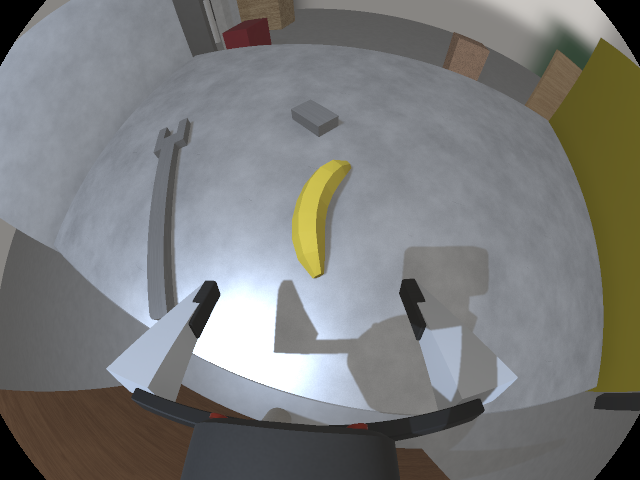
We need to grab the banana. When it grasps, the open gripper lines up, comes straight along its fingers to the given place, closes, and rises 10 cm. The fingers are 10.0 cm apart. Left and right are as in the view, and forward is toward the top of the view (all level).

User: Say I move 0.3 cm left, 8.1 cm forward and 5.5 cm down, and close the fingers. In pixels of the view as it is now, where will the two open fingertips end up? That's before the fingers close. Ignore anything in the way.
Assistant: (255, 210) and (366, 207)

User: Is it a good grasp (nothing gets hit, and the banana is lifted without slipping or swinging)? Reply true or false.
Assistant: true

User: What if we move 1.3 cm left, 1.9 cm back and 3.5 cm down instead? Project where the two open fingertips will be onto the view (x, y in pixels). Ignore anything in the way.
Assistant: (222, 321) and (367, 324)

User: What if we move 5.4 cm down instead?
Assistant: (249, 300) and (378, 299)
